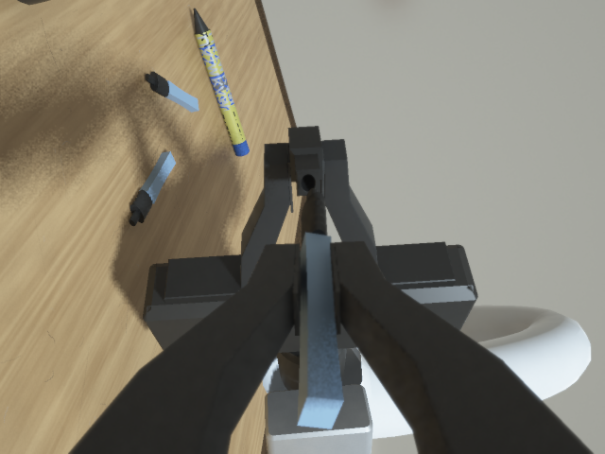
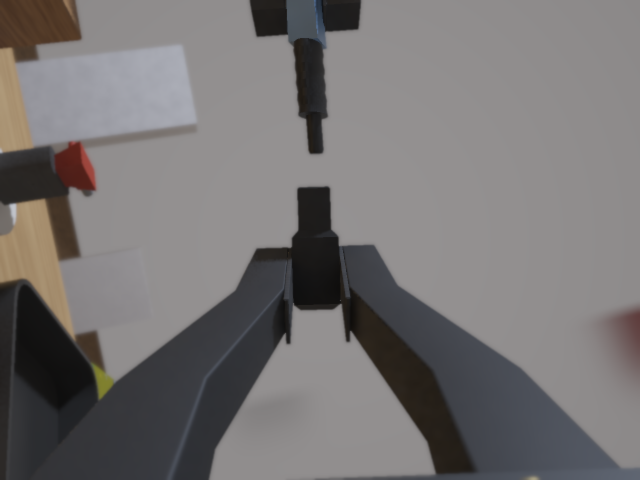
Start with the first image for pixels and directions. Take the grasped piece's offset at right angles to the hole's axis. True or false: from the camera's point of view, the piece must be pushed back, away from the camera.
True
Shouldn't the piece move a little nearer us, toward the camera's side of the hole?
No
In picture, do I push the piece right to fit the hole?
No
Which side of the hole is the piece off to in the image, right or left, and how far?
Right, 0.9 mm
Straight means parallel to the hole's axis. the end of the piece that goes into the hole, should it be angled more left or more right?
left
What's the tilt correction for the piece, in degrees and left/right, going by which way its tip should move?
3° left
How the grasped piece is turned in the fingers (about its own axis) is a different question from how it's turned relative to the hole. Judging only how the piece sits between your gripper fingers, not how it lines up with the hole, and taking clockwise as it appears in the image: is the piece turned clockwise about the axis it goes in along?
Yes
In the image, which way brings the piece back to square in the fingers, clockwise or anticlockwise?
anticlockwise
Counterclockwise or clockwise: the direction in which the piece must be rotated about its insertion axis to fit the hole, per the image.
counterclockwise
